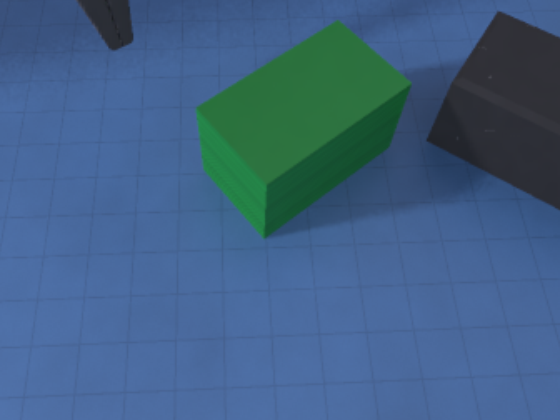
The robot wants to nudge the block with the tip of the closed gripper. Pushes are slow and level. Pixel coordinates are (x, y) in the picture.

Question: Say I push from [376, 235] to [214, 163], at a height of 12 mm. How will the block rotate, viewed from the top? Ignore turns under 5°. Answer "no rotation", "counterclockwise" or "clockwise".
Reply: clockwise
